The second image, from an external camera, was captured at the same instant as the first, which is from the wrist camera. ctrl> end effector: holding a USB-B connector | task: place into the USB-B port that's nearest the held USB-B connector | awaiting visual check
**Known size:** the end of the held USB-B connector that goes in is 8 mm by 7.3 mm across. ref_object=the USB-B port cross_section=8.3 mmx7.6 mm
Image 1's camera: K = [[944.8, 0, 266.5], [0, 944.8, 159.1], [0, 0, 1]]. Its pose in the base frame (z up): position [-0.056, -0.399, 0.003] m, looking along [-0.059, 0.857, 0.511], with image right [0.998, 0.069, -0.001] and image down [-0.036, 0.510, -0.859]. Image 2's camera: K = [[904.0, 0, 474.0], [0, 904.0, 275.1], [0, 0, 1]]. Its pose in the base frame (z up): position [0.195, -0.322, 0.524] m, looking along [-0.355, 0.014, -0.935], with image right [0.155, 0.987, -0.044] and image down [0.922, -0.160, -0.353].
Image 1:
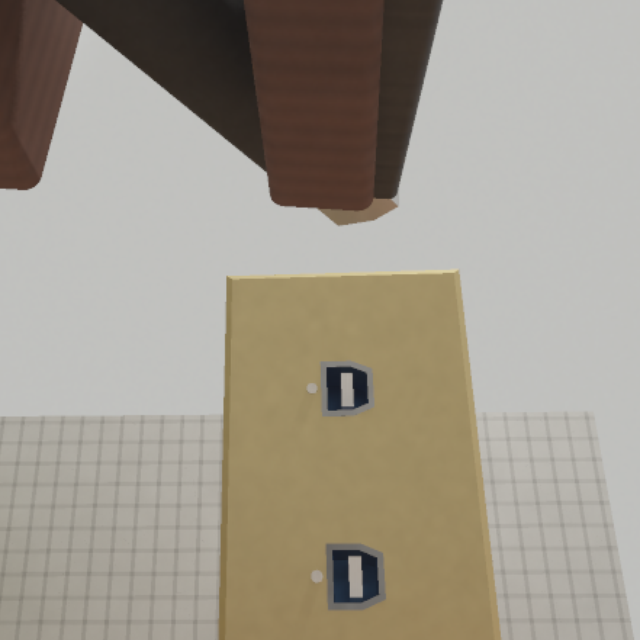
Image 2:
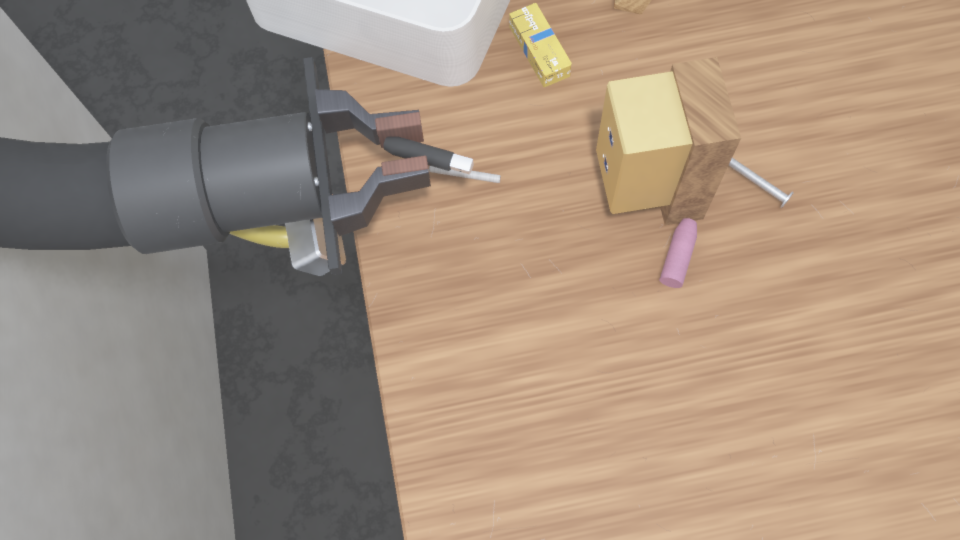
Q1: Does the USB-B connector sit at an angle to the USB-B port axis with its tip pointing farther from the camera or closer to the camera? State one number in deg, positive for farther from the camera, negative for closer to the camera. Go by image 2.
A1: -14

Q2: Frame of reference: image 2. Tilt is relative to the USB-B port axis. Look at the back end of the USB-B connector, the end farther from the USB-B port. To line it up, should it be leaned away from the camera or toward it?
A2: Toward it

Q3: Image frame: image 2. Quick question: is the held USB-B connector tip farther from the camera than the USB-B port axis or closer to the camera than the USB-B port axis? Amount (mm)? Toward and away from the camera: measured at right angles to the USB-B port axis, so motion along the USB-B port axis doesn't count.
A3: Farther, 1.7 mm

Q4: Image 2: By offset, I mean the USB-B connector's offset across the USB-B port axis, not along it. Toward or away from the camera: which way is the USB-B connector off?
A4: Away from the camera

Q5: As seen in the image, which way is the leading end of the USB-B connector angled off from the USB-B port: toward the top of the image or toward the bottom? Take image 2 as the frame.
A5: bottom

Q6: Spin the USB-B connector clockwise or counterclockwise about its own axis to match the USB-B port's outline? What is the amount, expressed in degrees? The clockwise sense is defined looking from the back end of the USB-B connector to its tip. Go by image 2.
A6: Counterclockwise, 6 deg
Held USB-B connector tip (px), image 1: (370, 189)
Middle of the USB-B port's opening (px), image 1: (347, 388)
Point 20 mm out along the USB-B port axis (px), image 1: (347, 352)
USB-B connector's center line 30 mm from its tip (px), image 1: (219, 48)
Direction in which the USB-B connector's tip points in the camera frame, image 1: [0.52, 0.44, 0.73]
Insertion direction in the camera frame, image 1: [0.07, 0.51, 0.86]
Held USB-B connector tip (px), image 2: (471, 167)
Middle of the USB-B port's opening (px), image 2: (611, 139)
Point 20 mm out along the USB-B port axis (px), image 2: (577, 144)
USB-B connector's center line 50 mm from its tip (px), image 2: (391, 144)
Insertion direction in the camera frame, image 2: [0.99, -0.16, 0.01]
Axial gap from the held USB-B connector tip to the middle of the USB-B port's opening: 82.9 mm
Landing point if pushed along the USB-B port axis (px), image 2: (611, 144)
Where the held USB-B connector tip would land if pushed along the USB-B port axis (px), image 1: (359, 404)
